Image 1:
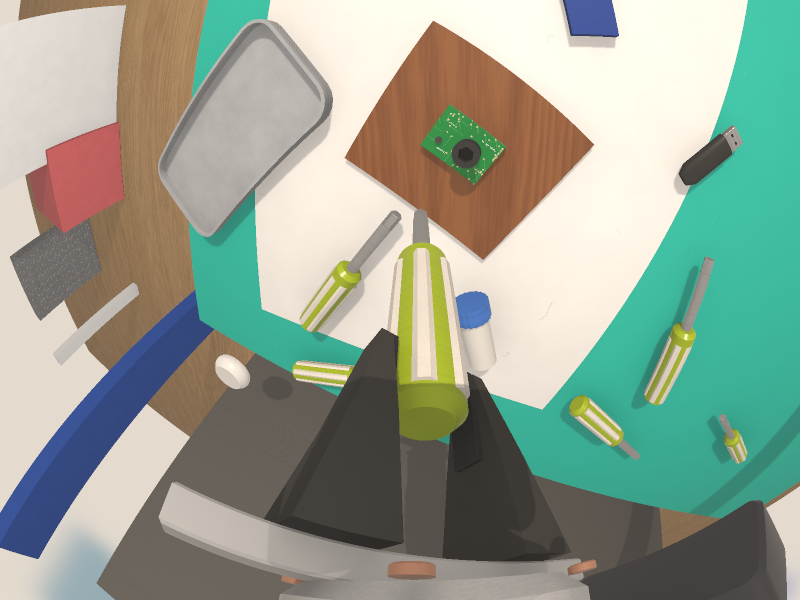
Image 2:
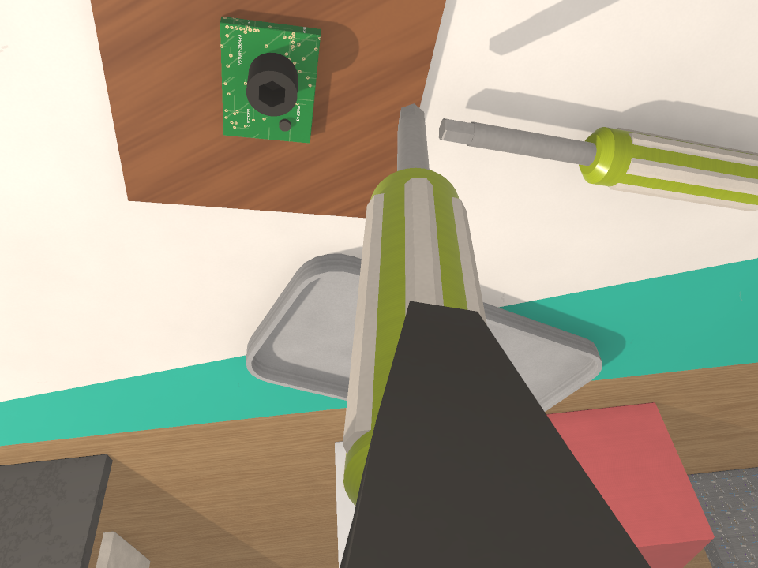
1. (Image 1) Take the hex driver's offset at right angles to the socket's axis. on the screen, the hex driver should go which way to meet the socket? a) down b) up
b
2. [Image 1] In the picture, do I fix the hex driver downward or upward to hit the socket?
Fix it upward in the picture.
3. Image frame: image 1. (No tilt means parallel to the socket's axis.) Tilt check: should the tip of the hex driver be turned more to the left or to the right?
right
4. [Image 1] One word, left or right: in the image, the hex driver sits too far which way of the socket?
left
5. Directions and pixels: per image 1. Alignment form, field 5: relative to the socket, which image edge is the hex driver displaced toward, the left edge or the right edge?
Left edge
